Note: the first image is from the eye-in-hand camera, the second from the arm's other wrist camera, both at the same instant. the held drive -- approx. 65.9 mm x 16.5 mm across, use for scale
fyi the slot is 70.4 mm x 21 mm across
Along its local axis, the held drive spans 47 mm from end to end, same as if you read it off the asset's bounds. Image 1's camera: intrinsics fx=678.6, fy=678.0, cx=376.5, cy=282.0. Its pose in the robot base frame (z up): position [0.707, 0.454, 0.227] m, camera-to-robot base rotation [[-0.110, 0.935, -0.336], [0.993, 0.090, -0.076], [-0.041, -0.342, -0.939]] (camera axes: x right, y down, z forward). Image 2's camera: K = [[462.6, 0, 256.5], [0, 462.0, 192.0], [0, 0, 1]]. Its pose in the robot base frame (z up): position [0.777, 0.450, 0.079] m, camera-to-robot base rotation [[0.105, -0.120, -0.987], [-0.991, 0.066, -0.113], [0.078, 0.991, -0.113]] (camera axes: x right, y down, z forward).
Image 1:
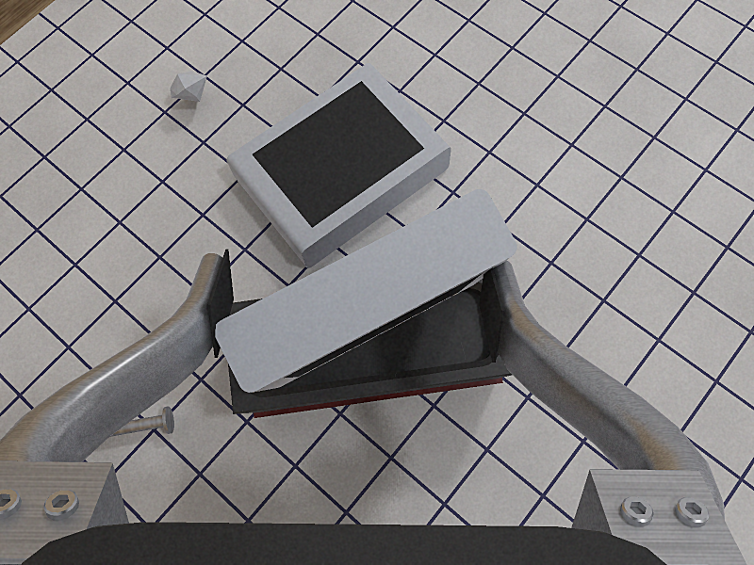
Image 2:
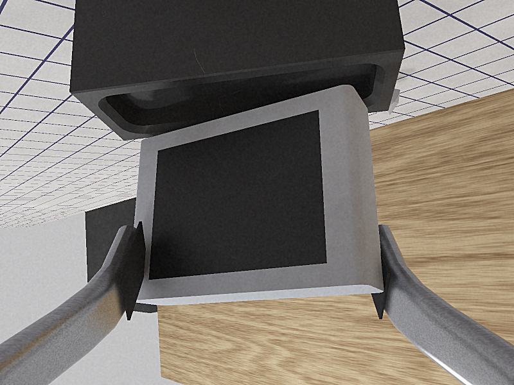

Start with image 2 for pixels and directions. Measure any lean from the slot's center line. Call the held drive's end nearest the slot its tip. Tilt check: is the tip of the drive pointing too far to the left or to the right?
right

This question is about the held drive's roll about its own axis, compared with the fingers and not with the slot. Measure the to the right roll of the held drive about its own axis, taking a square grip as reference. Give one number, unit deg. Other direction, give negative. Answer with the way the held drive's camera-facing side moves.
-29

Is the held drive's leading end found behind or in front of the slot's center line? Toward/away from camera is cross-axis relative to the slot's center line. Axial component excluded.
Behind

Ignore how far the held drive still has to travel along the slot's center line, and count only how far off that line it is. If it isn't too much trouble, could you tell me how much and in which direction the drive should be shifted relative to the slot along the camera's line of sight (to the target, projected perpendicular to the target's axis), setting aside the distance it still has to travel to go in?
7.9 mm toward the camera

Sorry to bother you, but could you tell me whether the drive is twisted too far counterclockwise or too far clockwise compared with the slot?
Counterclockwise

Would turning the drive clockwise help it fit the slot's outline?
Yes.

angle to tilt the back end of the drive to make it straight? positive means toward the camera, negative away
-2°

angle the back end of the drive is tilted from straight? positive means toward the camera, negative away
+2°
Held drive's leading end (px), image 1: [364, 309]
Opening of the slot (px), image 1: [368, 338]
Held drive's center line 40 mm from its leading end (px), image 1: [367, 292]
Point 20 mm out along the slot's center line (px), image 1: [366, 330]
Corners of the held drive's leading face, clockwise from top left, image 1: [245, 337], [453, 230], [481, 281], [272, 391]
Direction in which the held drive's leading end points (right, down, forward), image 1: [-0.03, 0.13, 0.99]
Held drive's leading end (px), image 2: [246, 127]
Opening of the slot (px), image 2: [241, 103]
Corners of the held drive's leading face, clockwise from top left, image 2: [137, 140], [350, 82], [370, 112], [172, 159]
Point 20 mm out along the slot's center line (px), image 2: [244, 173]
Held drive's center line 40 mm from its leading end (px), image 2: [246, 268]
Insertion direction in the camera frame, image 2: [-0.05, -0.96, 0.28]
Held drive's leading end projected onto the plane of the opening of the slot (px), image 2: [245, 115]
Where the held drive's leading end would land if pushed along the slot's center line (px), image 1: [365, 310]
